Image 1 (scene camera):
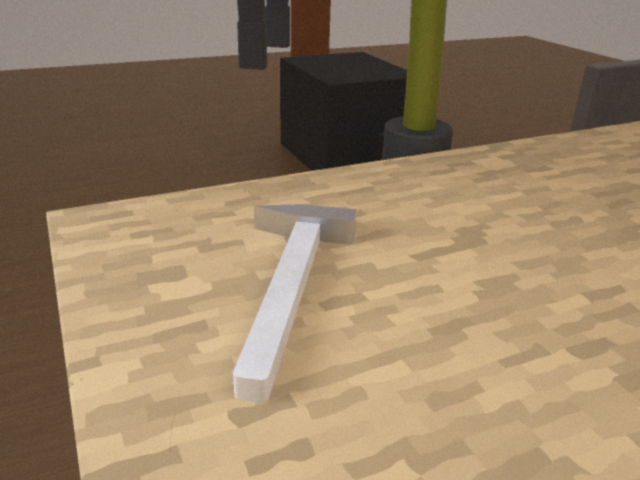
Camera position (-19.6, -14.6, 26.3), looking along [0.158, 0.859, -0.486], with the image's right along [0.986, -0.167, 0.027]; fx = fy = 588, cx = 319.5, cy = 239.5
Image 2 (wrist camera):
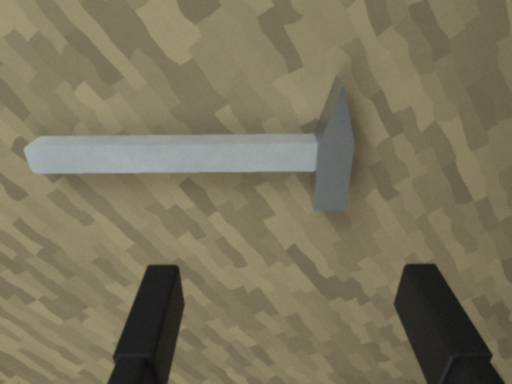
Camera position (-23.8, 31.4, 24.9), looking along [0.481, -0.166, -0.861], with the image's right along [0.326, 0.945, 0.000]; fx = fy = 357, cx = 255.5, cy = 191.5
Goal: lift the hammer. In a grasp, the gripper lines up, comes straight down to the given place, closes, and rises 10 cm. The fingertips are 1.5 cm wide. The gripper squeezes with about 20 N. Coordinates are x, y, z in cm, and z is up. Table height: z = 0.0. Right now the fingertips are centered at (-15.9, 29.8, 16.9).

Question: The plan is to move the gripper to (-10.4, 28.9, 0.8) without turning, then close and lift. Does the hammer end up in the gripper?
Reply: No.

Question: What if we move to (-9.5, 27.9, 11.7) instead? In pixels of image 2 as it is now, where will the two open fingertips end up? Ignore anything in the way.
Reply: (219, 303) and (344, 303)

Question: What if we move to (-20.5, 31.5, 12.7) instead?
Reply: (194, 86) and (390, 85)
